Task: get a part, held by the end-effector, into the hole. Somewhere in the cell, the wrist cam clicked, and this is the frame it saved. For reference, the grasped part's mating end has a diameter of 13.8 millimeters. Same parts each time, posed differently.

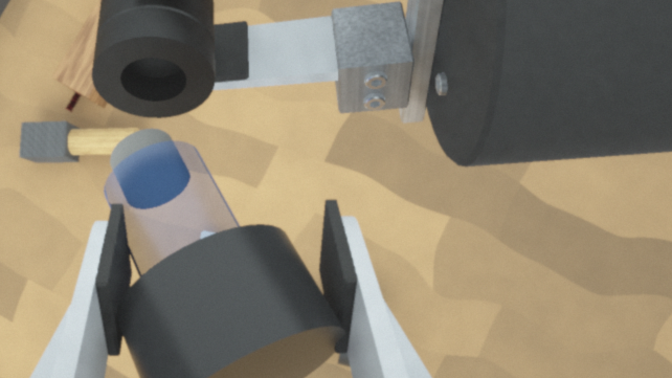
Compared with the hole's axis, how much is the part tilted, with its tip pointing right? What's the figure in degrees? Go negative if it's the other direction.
-24.1

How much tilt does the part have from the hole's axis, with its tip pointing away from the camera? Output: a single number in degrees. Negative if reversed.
4.3

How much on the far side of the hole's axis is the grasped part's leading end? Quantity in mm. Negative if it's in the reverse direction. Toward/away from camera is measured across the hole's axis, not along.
5.1

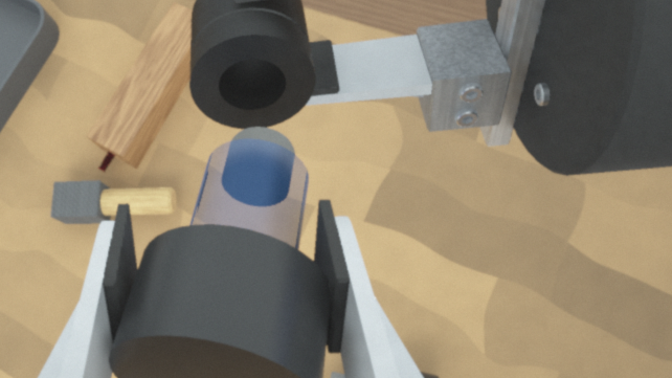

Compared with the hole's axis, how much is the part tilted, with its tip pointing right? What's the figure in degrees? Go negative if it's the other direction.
12.4

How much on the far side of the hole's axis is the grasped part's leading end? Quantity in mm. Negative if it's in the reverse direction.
9.3

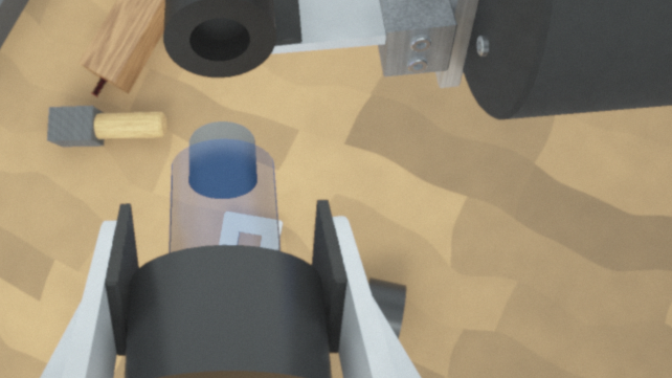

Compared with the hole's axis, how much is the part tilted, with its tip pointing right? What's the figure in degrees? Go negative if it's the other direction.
0.0

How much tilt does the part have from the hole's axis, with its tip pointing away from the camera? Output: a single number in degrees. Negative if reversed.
0.0

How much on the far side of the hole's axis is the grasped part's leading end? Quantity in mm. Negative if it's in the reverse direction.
0.0

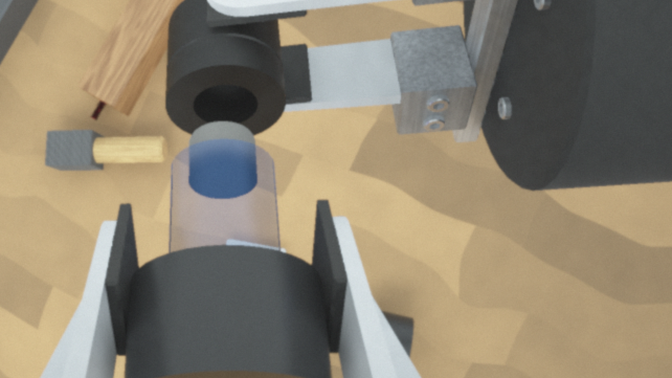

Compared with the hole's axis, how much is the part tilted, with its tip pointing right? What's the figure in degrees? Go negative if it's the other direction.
0.0

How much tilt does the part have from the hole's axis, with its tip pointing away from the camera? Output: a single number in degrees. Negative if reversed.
0.0

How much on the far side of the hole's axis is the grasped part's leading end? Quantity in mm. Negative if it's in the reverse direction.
-1.4

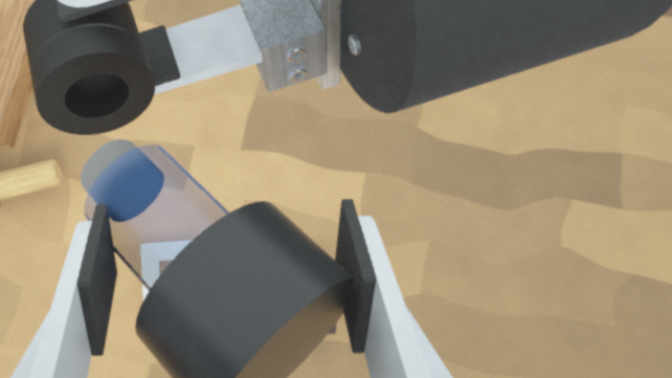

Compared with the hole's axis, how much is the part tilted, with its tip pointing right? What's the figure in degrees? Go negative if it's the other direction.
-24.4

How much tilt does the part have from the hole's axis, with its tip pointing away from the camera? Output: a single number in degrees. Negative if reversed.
1.2

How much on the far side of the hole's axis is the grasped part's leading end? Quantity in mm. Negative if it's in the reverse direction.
0.9

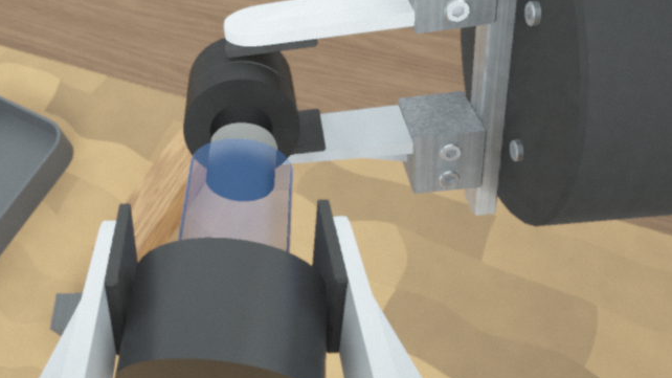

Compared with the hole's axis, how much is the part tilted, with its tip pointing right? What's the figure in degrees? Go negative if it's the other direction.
5.9

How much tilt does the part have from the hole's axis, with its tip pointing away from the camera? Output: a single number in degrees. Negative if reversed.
-18.9

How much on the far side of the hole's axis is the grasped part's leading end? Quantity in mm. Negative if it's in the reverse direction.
-3.7

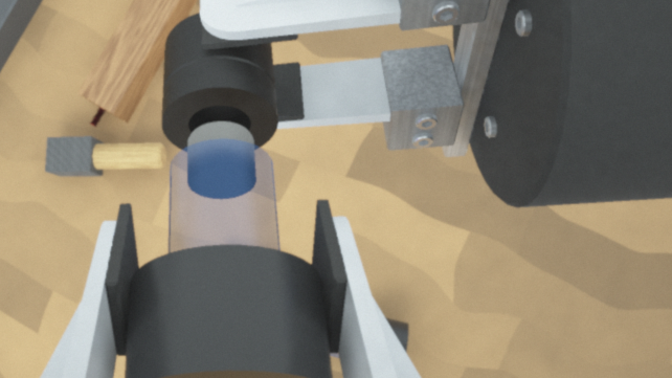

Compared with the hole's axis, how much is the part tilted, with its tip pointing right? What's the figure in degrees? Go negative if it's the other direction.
-0.5

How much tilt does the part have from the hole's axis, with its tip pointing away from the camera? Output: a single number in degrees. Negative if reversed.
0.1

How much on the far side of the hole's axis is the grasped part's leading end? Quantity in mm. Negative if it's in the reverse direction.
-7.5
